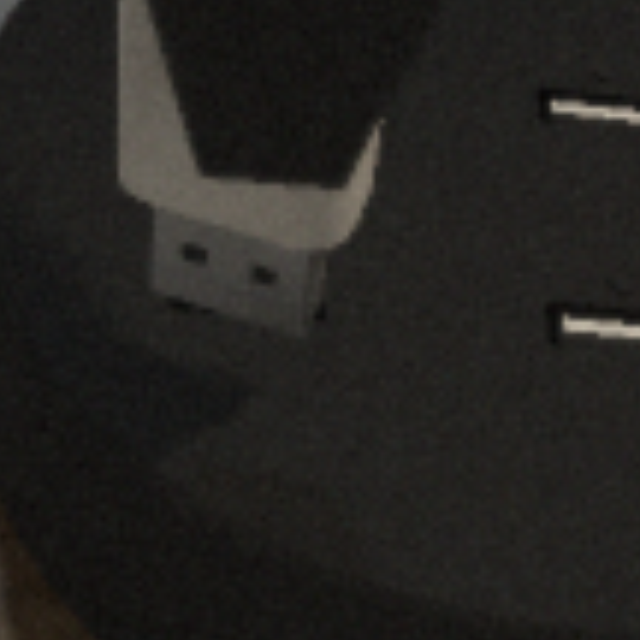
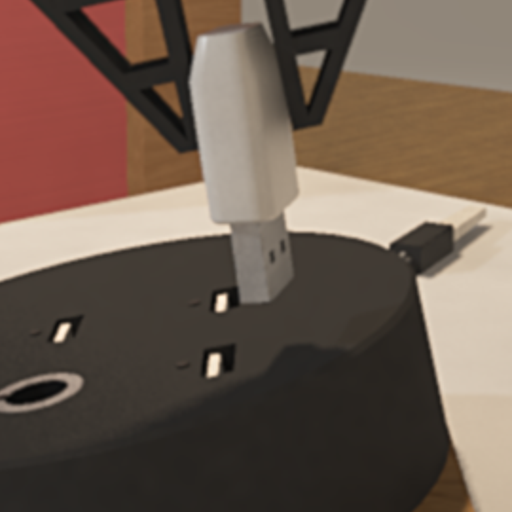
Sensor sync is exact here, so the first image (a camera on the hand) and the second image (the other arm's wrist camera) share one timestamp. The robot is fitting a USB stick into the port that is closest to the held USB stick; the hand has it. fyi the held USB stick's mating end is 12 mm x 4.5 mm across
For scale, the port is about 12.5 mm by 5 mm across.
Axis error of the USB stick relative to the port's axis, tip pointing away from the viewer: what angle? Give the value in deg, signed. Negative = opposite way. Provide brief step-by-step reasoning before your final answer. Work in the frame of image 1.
If it were straight, the USB stick would be seen about 45° from end-on
It's seen about 41° from end-on
Its back end leans 45 - 41 = 4° toward the viewer, so its tip points away from the viewer
=> 4
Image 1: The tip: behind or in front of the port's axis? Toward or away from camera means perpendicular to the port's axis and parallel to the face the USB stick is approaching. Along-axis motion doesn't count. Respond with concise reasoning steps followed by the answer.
Image 1: tip at [236, 294], port at [247, 294]
Image 2: tip at [268, 290], port at [218, 359]
Let g be the gap along the axis, d the offset away from image 1's camera, and s the offset to the right in image 1
s ≈ -0.9 mm
In image 1 it looks -0.1 mm out along the axis: 0.71 g + 0.71 d = -0.1
In image 2 it looks 9.1 mm across the axis (right is positive): -1.0 d + 0.1 s = 9.1
Solving: g = 9.0 mm, d = -9.2 mm
=> In front
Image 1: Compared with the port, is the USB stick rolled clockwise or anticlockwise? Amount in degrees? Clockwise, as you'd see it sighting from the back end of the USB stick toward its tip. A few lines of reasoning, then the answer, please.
Across its tip, its midline runs from [160, 270] to [312, 319]
Matched to the port, that would run from [155, 287] to [317, 302]
So it's rolled about 17° clockwise
=> Clockwise, 17°
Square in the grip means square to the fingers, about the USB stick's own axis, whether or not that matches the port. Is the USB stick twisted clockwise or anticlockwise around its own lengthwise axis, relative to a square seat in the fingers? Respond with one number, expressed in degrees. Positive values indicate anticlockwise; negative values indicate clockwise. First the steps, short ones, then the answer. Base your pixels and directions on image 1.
Across its tip, its midline runs from [160, 270] to [312, 319]
Square in the fingers, that would run from [155, 287] to [317, 302]
So it's rolled about 17° clockwise
=> -17
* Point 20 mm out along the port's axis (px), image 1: [263, 102]
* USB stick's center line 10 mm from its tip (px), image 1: [243, 202]
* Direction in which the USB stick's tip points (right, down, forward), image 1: [-0.04, 0.48, 0.88]
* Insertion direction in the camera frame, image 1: [-0.05, 0.54, 0.84]
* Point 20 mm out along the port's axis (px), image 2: [188, 228]
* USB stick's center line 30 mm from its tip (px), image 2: [238, 85]
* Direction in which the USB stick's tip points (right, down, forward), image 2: [0.15, 0.98, 0.12]
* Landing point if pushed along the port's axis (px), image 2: [281, 350]
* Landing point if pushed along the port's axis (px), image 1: [230, 377]
